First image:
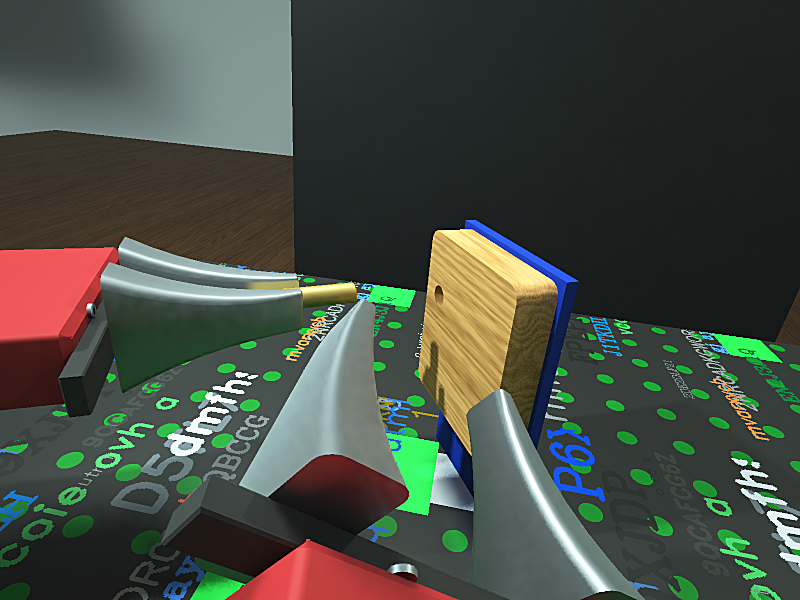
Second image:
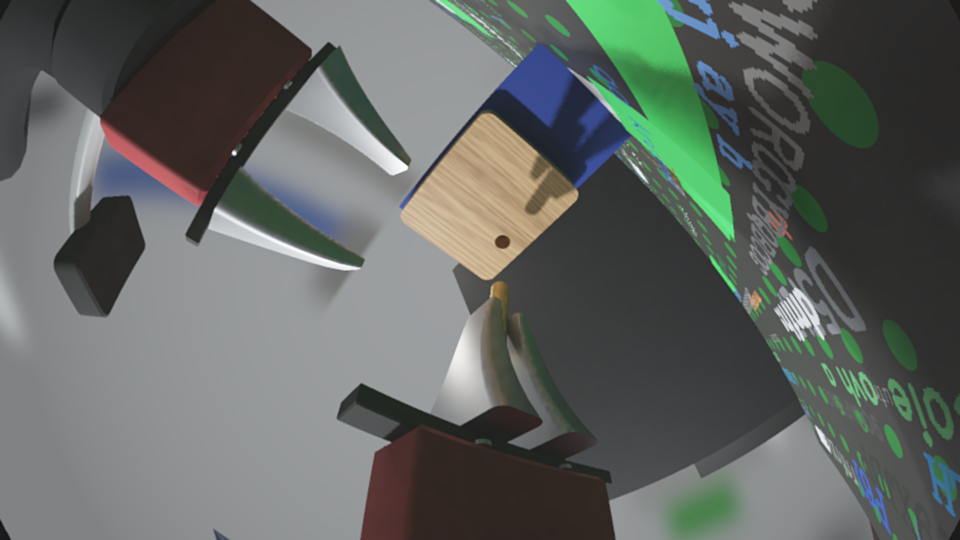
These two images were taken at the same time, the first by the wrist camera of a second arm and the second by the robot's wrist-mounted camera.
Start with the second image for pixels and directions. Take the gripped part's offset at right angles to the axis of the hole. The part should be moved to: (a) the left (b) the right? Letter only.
b
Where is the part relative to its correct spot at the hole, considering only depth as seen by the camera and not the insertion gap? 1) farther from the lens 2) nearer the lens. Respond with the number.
1
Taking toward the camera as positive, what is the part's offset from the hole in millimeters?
-3.9 mm
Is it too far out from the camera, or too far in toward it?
Too far out from the camera, 3.9 mm.
